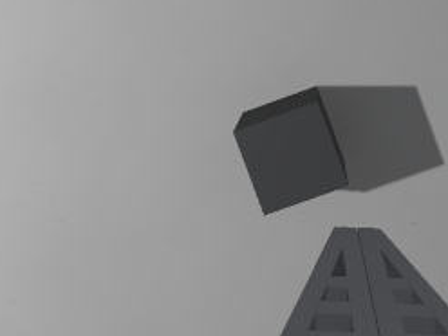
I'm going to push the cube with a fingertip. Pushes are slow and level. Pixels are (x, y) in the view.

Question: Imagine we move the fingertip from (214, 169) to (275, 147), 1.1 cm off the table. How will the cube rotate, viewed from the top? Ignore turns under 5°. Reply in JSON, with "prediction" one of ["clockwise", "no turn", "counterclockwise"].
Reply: {"prediction": "no turn"}
